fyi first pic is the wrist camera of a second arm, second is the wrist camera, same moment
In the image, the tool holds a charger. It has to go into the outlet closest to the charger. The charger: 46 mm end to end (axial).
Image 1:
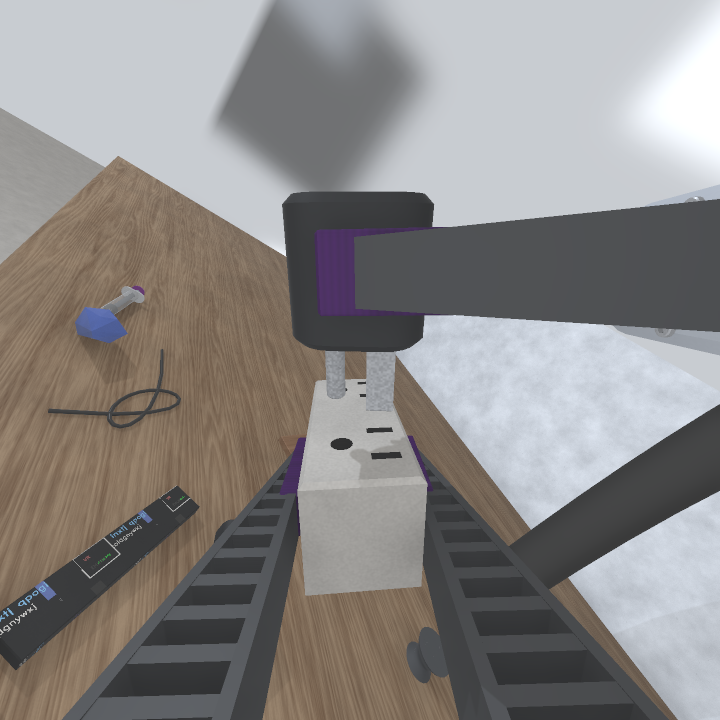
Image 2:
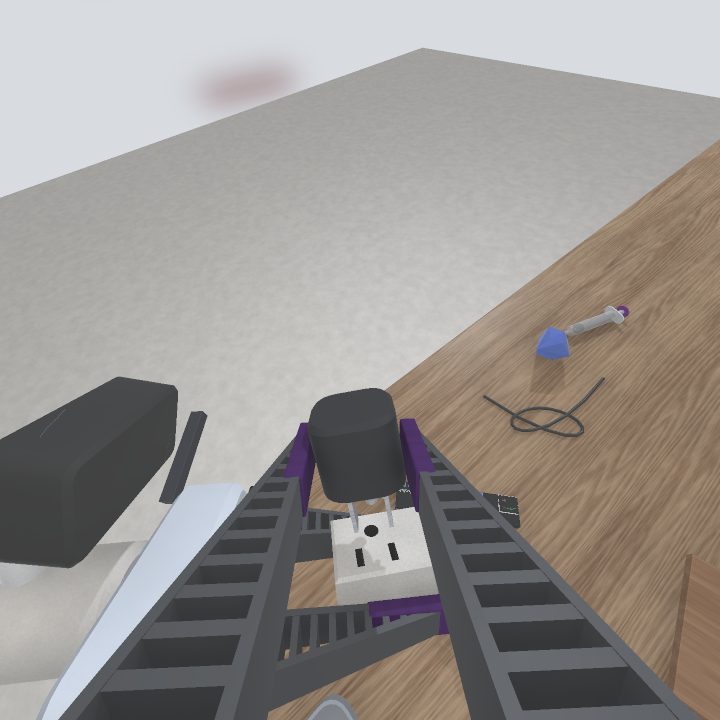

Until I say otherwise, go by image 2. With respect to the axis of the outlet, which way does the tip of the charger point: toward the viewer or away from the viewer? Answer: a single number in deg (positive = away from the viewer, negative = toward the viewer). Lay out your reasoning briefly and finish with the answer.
Tip at [372, 512]
30 mm back along its center line: [358, 445]
If it were straight, that would be at [368, 443]
The difference has a component of 1.0 px toward the viewer
At about 1.58 px/mm, that's 1.0 / 1.58 = 0.6 mm
Its back end leans asin(0.6 / 30) = 1° that way, so its tip points away from the viewer
=> +1
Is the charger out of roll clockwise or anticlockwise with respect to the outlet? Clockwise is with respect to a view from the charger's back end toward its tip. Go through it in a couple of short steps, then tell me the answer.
Across its tip, its midline runs from [354, 515] to [391, 509]
Matched to the outlet, that would run from [354, 517] to [390, 507]
So it's rolled about 7° clockwise
=> clockwise
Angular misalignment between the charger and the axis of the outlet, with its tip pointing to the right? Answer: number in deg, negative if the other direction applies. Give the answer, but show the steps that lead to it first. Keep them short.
Tip at [372, 512]
30 mm back along its center line: [358, 445]
If it were straight, that would be at [368, 443]
The difference has a component of 9.8 px to the left
At about 2.84 px/mm, that's 9.8 / 2.84 = 3.5 mm
Its back end leans asin(3.5 / 30) = 7° that way, so its tip points to the right
=> +7
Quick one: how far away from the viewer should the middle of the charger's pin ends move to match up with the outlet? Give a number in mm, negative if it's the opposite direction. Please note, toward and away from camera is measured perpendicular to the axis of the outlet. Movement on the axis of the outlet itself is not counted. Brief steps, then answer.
Image 2: tip at [372, 512], outlet at [374, 542]
Image 1: tip at [358, 396], outlet at [363, 442]
Let g be the gap along the axis, d the offset away from image 2's camera, and s the offset to the right in image 2
s ≈ 0.3 mm
In image 2 it looks 9.8 mm out along the axis: 0.68 g + 0.74 d = 9.8
In image 1 it looks -1.1 mm across the axis (right is positive): -1.0 d + 0.05 s = -1.1
Solving: g = 13.2 mm, d = 1.1 mm
=> -1.1
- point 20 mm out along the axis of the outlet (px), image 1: [363, 371]
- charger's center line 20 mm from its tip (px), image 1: [359, 320]
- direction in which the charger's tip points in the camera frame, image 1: [0.00, 0.92, 0.39]
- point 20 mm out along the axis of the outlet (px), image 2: [371, 500]
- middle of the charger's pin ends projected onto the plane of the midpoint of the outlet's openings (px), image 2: [374, 540]
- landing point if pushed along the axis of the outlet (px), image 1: [359, 442]
